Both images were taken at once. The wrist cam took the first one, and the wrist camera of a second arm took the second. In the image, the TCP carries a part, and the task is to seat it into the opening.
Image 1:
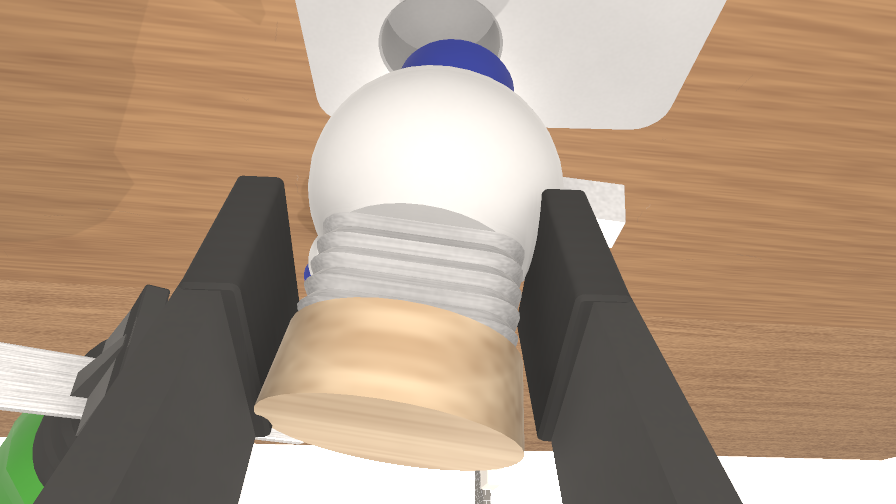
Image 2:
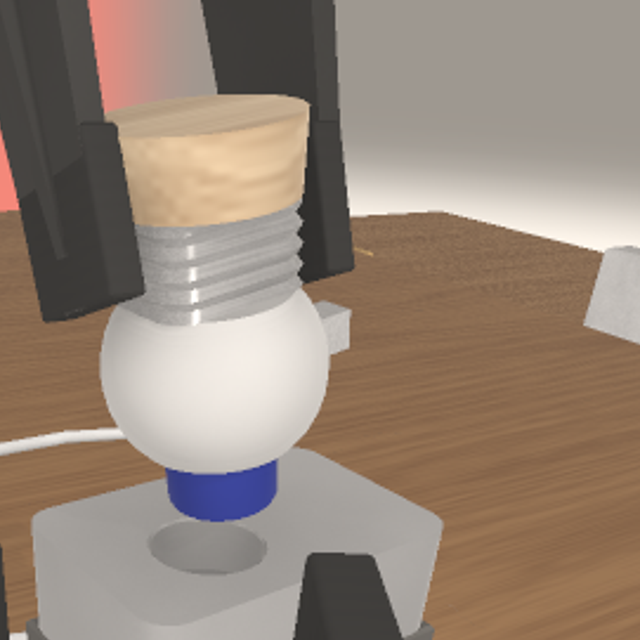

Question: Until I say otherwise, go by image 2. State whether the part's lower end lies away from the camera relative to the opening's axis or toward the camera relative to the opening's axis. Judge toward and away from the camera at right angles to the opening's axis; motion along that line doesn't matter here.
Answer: Away
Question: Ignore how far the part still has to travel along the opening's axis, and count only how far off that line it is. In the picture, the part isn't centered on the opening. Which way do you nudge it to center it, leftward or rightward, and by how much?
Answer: Leftward, 2.6 mm
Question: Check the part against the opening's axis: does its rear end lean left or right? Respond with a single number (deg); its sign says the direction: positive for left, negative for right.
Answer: +7
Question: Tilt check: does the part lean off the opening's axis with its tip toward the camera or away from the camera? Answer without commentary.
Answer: Away
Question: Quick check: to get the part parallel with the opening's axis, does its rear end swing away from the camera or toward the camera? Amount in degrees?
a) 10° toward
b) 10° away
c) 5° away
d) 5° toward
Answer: c
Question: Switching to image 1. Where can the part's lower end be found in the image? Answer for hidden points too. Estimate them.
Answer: (456, 86)
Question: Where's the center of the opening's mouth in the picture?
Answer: (440, 47)
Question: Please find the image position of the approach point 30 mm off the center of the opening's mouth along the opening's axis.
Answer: (440, 163)
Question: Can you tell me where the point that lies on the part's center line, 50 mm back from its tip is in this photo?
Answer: (411, 324)
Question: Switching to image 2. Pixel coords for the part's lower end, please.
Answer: (223, 493)
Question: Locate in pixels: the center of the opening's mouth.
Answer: (207, 544)
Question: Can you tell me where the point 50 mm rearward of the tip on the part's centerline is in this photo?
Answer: (204, 226)
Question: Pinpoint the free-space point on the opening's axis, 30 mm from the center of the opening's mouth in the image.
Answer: (215, 402)
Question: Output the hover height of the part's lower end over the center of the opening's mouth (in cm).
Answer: 1.07 cm
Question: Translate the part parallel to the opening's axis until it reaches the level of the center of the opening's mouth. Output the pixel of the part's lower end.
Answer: (220, 540)
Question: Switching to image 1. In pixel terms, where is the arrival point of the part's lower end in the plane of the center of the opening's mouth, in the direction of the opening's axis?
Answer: (456, 48)
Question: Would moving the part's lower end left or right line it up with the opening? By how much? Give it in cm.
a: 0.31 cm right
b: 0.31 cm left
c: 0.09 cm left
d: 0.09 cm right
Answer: b
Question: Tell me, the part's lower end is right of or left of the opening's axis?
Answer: Right
